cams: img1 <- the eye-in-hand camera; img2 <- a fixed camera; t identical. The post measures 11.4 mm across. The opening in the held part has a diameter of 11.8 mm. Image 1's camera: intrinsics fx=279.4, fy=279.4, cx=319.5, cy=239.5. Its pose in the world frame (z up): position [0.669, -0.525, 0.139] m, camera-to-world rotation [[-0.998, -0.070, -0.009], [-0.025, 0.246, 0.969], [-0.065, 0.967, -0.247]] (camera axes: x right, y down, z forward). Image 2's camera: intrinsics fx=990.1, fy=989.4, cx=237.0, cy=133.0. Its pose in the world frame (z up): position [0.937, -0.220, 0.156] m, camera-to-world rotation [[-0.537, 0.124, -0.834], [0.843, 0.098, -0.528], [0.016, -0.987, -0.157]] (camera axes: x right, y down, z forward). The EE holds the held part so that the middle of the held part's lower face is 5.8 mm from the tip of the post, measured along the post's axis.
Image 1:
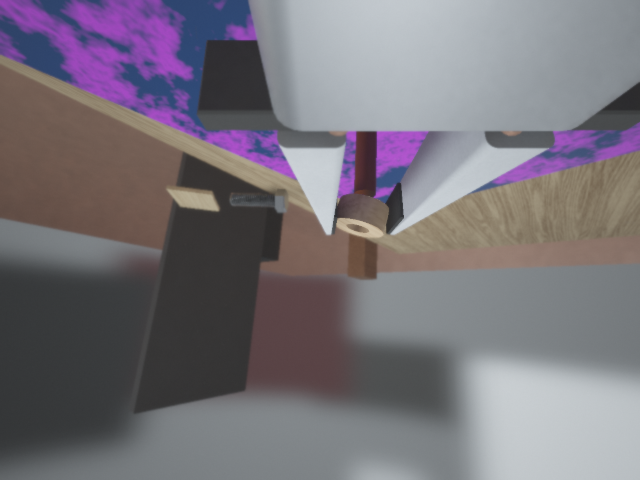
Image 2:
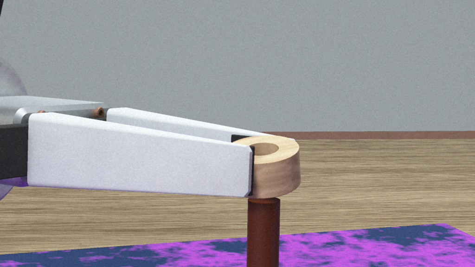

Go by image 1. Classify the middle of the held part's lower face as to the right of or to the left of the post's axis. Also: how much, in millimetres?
0 mm
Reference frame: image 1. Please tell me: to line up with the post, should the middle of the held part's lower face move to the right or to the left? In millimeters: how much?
0 mm
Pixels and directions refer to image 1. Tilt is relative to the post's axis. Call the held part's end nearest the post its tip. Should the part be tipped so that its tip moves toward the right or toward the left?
Its tip should move toward the left.
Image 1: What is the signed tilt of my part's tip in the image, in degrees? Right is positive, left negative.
13°
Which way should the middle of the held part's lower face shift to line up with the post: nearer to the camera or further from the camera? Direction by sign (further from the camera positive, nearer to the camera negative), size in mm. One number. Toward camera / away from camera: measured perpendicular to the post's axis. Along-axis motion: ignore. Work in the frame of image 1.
0
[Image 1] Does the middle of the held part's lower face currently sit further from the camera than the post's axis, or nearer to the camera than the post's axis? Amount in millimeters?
0 mm
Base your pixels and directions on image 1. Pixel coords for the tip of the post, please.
(364, 194)
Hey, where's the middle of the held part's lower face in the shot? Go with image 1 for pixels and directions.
(364, 204)
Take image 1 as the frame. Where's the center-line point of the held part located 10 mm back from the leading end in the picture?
(359, 223)
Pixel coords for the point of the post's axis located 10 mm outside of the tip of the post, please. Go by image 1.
(364, 212)
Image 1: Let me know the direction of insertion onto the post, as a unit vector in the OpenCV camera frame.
[0.07, -0.97, 0.25]
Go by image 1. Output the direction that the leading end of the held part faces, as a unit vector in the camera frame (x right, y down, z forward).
[0.29, -0.93, 0.21]
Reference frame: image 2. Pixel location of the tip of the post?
(264, 199)
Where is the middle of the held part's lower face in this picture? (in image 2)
(264, 183)
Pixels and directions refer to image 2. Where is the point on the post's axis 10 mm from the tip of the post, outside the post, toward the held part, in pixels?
(264, 171)
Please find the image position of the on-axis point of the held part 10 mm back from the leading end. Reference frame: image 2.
(262, 156)
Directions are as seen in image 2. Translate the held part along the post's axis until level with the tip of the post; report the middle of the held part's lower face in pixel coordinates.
(263, 199)
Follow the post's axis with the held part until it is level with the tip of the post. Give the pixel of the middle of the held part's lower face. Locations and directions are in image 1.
(364, 194)
